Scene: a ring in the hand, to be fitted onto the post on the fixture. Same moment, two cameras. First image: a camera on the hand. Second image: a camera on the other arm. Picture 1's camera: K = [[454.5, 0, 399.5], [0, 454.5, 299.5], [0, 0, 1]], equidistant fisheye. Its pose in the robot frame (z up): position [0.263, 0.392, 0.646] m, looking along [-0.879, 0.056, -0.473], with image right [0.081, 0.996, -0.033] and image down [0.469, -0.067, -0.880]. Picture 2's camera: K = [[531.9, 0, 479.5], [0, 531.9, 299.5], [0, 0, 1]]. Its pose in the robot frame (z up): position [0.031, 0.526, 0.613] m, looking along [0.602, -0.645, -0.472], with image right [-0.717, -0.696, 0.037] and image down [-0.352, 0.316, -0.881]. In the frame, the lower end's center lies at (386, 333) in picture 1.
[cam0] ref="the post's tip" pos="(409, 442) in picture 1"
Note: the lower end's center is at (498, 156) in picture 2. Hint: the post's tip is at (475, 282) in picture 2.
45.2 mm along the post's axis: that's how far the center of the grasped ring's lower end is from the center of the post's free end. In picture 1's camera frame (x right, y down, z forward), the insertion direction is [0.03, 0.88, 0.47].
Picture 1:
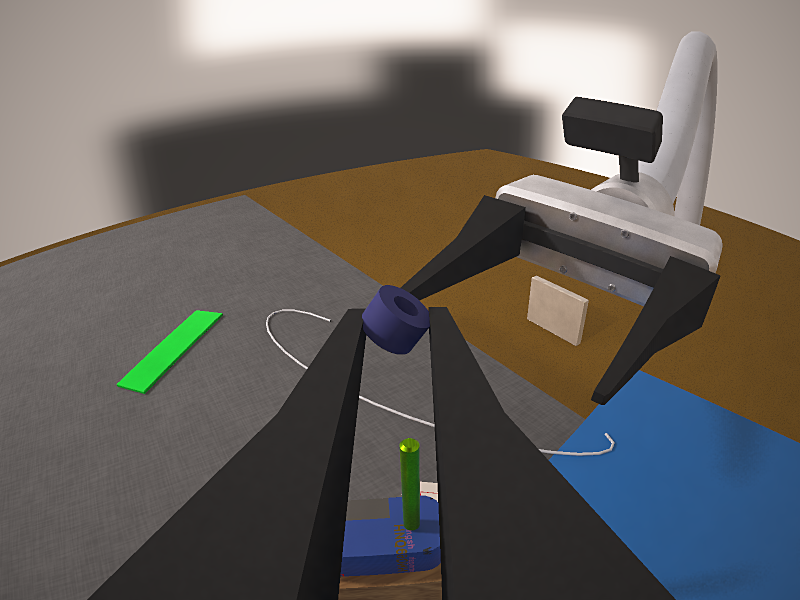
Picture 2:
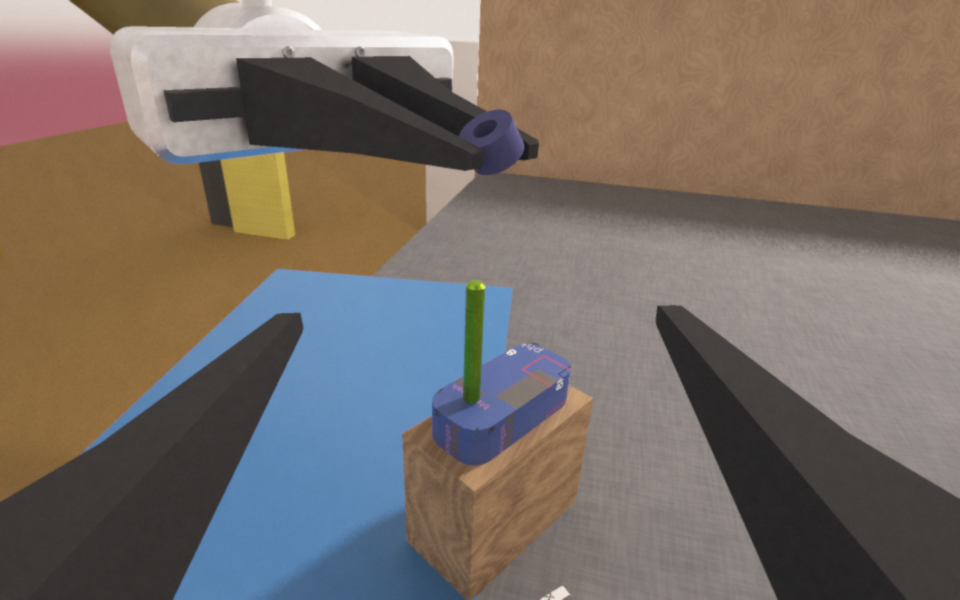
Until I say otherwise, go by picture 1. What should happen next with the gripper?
Tilt the ring's tail end 34 deg to the left and 3 deg further from the camera, pivoting on its lower end. Shift the ring 5.9 mm to the right and 2.3 mm nearer to the camera. Then guide it straight on.
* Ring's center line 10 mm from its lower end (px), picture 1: (404, 308)
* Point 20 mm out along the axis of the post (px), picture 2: (477, 230)
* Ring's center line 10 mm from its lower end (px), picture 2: (486, 131)
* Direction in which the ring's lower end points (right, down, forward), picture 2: [0.41, 0.58, 0.71]
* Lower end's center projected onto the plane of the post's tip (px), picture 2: (491, 280)
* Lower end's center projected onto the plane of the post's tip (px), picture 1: (392, 439)
